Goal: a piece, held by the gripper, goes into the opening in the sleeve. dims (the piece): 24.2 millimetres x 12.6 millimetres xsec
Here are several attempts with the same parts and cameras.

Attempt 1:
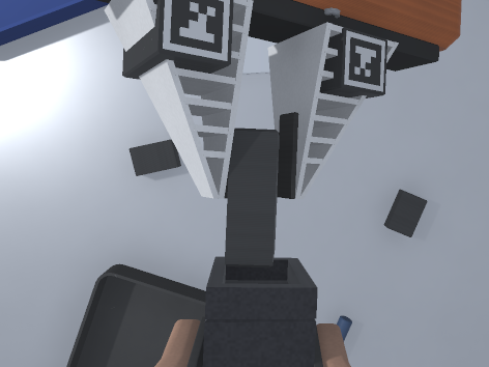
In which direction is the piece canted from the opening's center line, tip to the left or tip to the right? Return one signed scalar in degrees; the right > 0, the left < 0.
0
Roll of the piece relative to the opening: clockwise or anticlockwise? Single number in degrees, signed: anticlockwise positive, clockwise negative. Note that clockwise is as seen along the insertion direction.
-6
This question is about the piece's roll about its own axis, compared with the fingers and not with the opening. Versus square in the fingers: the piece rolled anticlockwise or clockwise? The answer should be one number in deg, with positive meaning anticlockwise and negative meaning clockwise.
-32
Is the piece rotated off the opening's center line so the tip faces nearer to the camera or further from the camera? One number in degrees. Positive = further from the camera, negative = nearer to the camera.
0
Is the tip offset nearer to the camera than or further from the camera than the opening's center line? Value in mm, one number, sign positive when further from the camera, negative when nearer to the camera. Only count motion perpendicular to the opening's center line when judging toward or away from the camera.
2
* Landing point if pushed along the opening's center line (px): (251, 268)
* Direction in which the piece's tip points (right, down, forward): [-0.04, 1.00, 0.00]
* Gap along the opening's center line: 3 mm

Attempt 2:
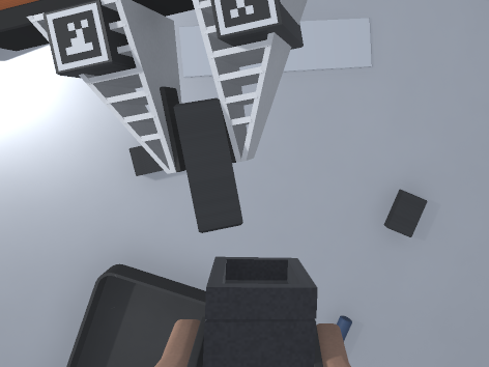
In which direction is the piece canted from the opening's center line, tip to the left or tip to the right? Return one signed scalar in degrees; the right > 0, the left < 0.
13
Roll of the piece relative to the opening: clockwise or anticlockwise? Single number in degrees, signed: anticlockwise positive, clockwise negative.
1
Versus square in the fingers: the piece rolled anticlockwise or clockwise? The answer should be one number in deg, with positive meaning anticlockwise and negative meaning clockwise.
19
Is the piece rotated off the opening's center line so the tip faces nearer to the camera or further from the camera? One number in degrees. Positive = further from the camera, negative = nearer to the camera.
4
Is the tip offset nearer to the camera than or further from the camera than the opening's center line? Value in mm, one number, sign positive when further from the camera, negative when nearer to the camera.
13
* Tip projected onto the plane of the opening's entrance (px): (220, 260)
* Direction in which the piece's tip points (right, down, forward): [0.17, 0.98, 0.10]
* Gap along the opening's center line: 12 mm

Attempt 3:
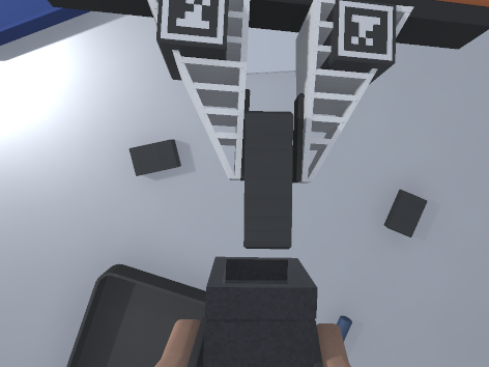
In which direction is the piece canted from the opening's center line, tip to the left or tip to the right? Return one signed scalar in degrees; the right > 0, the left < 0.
2
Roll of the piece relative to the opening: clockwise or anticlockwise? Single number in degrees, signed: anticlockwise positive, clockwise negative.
-7
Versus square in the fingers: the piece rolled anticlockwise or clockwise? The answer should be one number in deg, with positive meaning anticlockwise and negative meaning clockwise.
-9
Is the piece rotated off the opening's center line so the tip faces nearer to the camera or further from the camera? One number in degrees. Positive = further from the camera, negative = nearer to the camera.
1
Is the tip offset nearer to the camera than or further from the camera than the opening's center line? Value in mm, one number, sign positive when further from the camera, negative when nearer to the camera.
3
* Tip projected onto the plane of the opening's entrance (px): (268, 268)
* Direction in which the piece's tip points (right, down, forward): [-0.01, 1.00, 0.01]
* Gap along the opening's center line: 8 mm

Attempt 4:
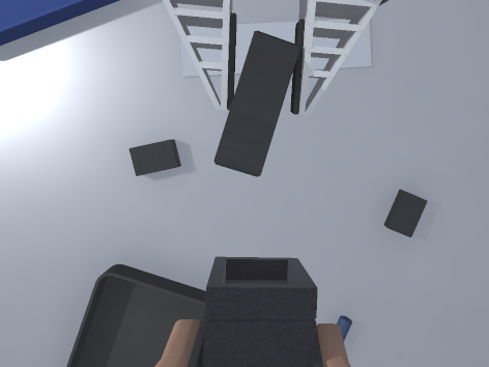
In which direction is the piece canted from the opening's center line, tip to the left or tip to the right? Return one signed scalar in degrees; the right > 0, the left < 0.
-15
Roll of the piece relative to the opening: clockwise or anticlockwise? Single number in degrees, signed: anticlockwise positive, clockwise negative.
0
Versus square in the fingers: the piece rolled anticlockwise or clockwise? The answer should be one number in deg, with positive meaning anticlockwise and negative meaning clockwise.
0
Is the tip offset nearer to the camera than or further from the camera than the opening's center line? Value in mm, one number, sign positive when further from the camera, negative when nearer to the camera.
1
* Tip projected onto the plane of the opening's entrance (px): (232, 268)
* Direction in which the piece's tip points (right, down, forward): [-0.29, 0.96, -0.03]
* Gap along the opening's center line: 28 mm

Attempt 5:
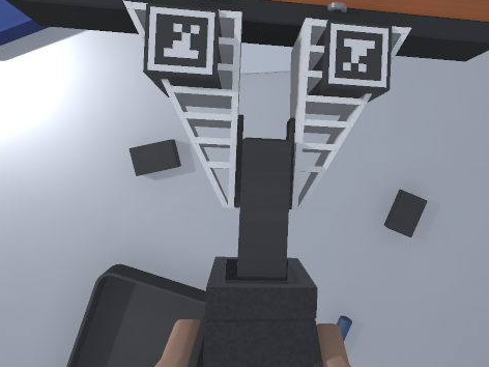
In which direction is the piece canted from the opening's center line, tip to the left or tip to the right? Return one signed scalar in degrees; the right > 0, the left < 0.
0
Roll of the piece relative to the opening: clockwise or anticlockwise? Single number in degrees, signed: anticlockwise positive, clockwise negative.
0
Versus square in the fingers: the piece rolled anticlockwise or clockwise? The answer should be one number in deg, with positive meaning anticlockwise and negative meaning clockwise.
0
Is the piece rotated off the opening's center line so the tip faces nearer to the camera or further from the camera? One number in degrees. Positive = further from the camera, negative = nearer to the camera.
0
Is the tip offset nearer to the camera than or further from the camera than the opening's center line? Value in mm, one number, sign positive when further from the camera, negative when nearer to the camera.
0
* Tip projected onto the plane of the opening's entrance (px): (259, 270)
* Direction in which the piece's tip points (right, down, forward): [-0.04, 1.00, 0.00]
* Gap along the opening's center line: 0 mm

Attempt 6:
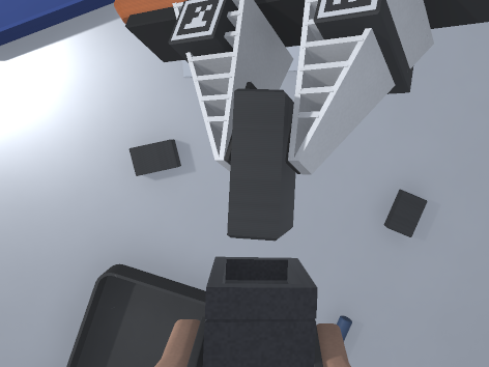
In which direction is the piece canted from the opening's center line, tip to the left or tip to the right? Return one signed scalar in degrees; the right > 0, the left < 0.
0
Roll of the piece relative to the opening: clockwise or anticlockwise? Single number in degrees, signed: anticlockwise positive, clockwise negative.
-15
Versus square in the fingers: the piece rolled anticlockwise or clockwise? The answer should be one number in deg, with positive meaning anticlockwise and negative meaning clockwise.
20
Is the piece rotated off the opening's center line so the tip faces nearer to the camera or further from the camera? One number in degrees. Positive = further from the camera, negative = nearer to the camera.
0
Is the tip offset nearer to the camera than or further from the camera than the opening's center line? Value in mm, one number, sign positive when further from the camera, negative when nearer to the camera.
-7
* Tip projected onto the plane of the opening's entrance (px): (261, 276)
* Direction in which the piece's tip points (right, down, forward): [-0.05, 1.00, 0.00]
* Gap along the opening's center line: 11 mm

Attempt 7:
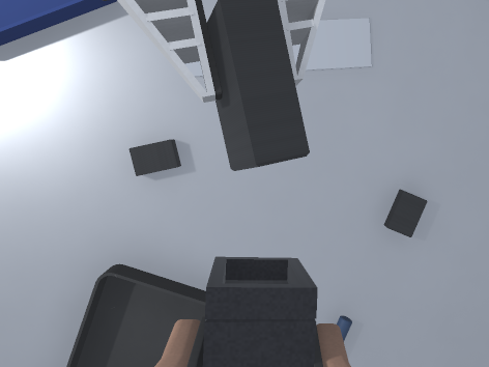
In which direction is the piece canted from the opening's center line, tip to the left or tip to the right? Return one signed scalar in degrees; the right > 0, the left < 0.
15
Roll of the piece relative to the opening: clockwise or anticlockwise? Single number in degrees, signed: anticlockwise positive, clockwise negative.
14
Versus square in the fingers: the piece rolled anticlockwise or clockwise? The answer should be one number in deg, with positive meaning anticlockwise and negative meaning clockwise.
11
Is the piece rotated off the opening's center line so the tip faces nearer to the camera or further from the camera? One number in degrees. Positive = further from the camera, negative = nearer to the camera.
2
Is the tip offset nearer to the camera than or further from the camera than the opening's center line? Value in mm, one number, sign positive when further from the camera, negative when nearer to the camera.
-20
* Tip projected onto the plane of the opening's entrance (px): (262, 288)
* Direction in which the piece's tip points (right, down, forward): [0.21, 0.98, 0.05]
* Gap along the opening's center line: 30 mm

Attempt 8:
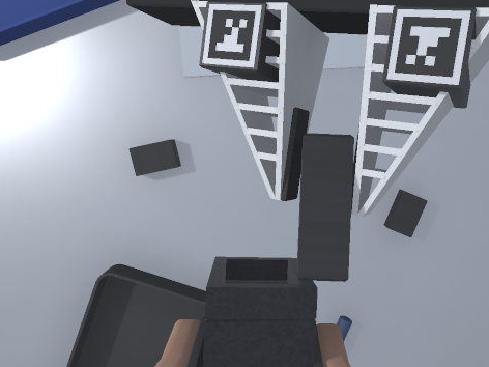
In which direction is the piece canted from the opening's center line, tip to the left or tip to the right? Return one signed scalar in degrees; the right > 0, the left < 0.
0
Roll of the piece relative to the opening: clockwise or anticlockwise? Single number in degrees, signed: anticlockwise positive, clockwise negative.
-7
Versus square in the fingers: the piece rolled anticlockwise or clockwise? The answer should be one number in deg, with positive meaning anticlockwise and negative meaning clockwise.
22
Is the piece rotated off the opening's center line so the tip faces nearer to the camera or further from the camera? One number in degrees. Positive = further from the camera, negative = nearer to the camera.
0
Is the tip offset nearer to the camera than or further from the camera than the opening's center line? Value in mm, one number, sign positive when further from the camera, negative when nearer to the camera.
-5
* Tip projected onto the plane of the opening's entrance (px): (319, 276)
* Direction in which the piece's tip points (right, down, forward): [-0.04, 1.00, 0.00]
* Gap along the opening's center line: 2 mm
